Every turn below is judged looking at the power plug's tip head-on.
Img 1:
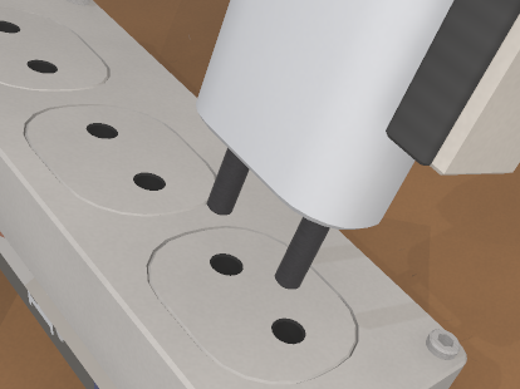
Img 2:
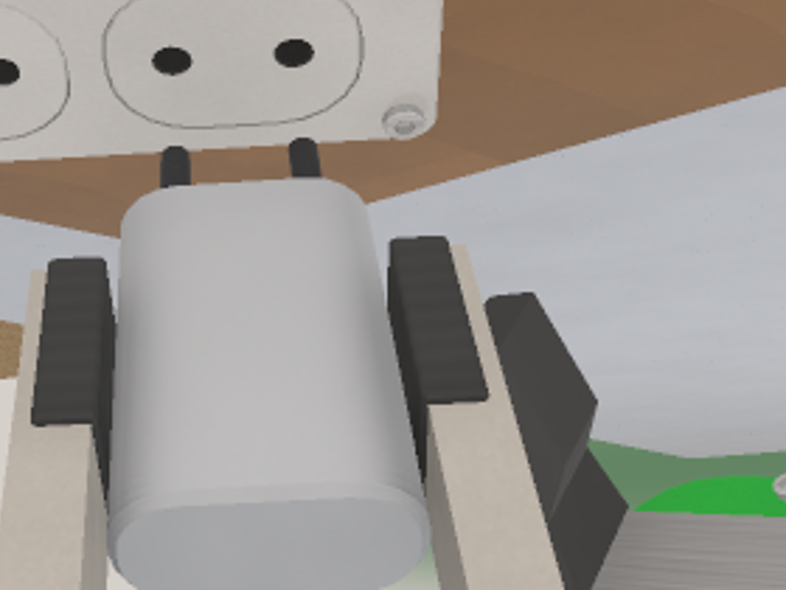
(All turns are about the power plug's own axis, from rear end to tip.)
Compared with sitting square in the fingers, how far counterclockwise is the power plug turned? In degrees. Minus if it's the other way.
0.0
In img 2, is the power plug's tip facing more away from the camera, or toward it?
Away
